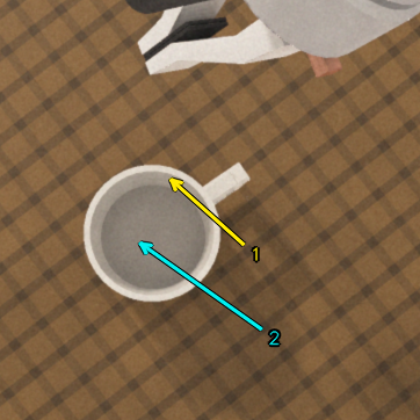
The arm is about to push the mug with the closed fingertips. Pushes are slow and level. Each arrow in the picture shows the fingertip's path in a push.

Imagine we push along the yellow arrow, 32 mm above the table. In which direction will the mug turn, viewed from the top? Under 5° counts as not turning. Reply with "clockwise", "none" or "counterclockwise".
counterclockwise
